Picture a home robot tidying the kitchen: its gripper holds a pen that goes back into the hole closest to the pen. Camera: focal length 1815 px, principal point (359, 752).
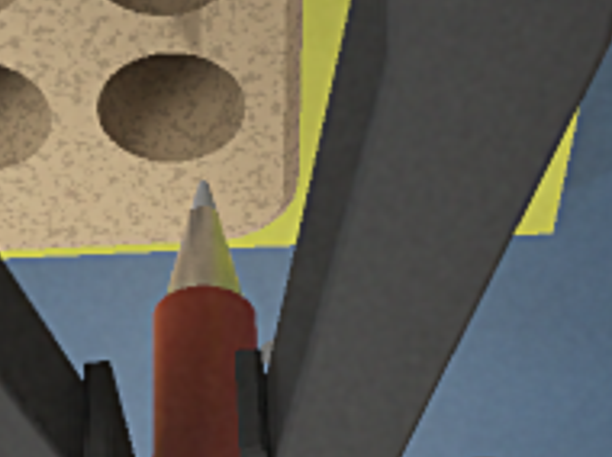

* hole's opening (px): (171, 109)
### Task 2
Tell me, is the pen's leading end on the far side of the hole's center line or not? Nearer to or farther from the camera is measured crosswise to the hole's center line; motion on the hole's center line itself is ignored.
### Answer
yes
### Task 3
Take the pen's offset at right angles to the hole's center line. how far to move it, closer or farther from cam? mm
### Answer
closer, 3 mm
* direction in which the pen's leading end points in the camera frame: [-0.04, -0.91, 0.42]
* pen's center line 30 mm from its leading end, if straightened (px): (224, 437)
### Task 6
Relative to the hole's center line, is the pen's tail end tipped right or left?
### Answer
left
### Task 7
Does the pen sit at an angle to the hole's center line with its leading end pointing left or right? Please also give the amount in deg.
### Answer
right, 3.2 degrees
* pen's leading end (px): (203, 183)
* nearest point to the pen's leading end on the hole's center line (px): (175, 163)
